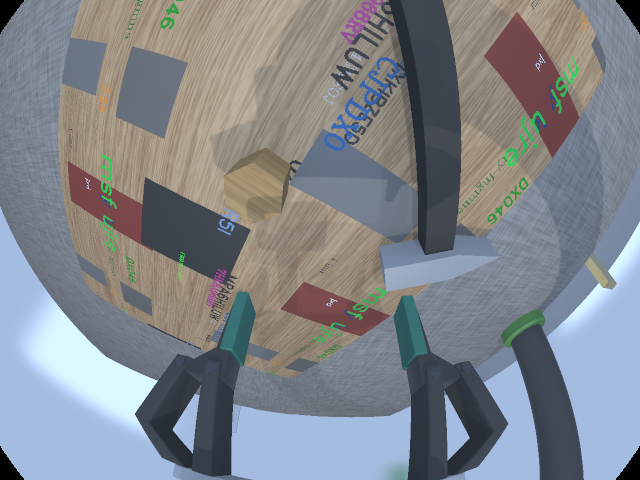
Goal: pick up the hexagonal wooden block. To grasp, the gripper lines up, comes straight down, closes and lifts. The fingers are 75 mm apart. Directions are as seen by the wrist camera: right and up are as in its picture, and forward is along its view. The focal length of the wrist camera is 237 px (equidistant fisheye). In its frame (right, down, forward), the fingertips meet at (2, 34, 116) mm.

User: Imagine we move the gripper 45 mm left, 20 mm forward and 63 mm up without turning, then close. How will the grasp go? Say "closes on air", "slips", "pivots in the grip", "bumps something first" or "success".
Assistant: success

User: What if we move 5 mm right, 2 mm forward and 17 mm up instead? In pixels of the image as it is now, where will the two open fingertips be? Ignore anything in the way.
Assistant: (261, 270) and (406, 273)

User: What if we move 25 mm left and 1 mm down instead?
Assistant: (210, 302) and (349, 310)

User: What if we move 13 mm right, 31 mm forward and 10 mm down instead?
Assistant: (286, 306) and (400, 306)

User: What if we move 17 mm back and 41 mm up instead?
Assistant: (240, 221) and (411, 224)

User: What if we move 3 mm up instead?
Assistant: (252, 298) and (397, 301)

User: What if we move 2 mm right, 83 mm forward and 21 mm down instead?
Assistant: (282, 302) and (368, 304)

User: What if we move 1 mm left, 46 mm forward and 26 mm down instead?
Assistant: (270, 321) and (373, 324)

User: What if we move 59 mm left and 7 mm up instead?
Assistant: (161, 284) and (282, 295)
